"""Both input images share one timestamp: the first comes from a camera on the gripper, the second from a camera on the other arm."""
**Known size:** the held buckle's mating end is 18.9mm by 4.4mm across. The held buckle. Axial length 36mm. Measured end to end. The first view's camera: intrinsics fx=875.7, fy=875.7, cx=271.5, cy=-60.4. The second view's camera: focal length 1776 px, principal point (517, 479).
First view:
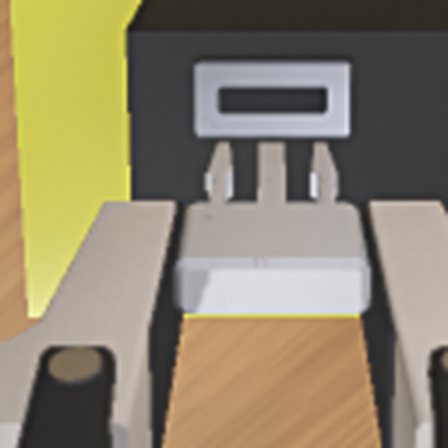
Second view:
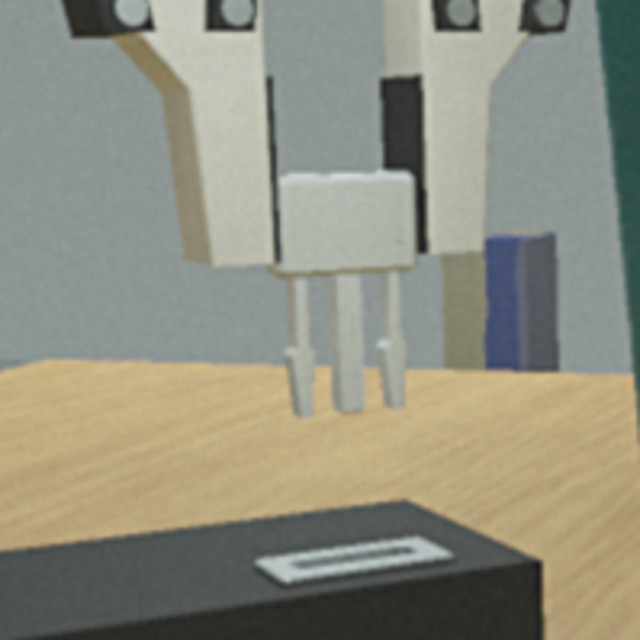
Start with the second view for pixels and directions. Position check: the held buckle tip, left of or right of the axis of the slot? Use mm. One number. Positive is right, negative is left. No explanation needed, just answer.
0.2
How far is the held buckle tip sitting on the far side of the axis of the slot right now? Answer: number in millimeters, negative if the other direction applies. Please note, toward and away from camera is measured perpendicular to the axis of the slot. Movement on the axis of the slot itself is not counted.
0.1
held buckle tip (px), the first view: (272, 155)
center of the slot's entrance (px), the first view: (272, 100)
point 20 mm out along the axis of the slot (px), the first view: (273, 146)
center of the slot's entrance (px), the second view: (354, 557)
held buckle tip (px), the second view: (349, 411)
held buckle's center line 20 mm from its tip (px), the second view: (343, 282)
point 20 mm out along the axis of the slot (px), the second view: (348, 432)
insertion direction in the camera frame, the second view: [0.02, 0.98, 0.20]
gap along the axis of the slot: 23.2 mm
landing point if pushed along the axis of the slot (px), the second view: (355, 557)
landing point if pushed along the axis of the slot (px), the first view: (271, 100)
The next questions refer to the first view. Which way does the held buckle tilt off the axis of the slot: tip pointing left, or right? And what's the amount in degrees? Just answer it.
0.2 degrees right
